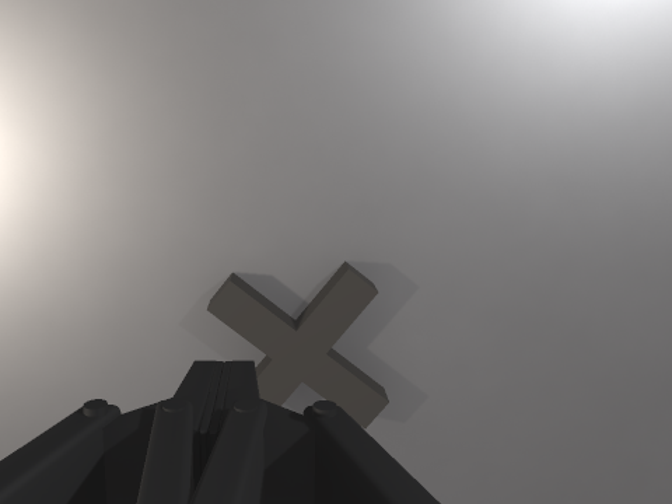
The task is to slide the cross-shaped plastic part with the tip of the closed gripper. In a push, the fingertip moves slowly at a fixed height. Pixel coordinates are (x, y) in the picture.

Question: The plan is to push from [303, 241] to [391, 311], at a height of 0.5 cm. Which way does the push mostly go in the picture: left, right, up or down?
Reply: right

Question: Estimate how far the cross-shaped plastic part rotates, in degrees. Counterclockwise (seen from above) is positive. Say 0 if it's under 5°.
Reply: -41
